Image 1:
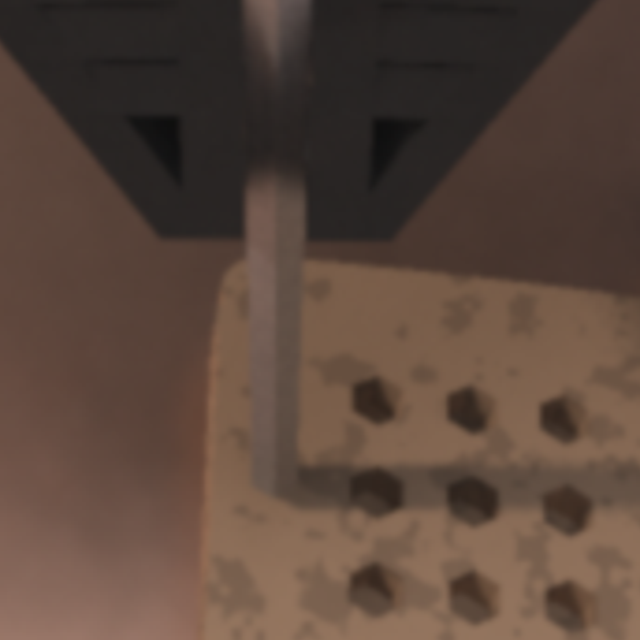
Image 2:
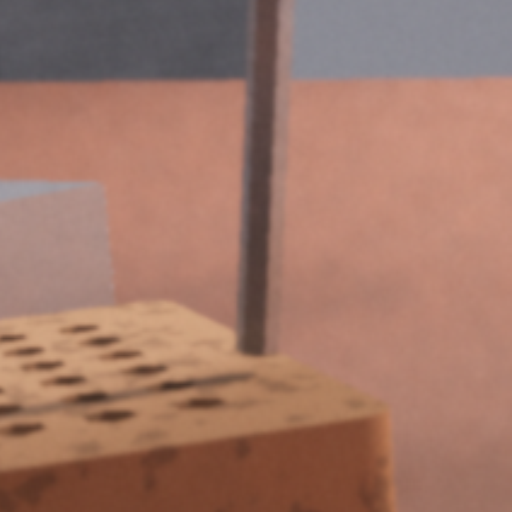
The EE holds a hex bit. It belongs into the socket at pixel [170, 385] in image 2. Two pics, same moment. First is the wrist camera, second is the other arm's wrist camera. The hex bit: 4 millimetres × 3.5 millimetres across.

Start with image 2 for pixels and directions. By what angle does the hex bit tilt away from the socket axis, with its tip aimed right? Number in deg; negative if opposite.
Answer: -6
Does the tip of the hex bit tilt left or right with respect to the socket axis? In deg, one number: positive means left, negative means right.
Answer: 6
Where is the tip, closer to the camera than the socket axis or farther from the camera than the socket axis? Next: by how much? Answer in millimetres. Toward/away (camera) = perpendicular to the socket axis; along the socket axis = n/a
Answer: farther, 2.8 mm
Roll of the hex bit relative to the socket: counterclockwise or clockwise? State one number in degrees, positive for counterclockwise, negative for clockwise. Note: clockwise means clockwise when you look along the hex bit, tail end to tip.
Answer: 1
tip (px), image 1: [274, 477]
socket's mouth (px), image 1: [377, 492]
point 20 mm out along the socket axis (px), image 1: [423, 366]
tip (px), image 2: [256, 353]
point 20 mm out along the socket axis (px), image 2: [152, 159]
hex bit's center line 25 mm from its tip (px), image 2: [268, 70]
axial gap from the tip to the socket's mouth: 1.8 mm
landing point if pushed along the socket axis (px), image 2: [258, 372]
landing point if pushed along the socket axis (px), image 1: [271, 487]
